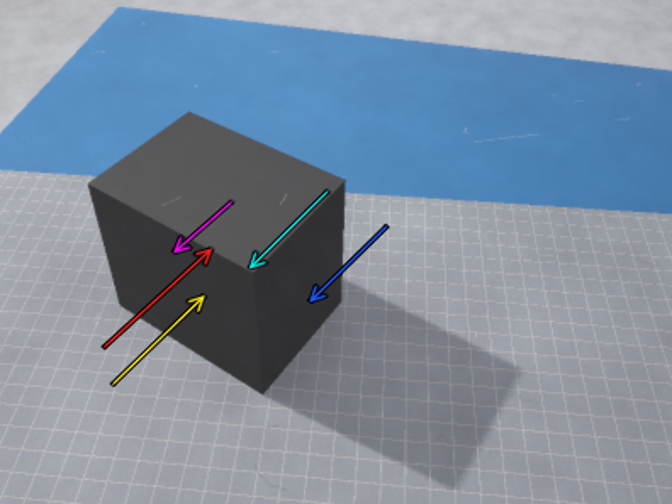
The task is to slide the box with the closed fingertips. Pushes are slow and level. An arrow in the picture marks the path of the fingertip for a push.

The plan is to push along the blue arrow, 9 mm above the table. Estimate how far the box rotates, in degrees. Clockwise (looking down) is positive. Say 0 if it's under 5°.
18
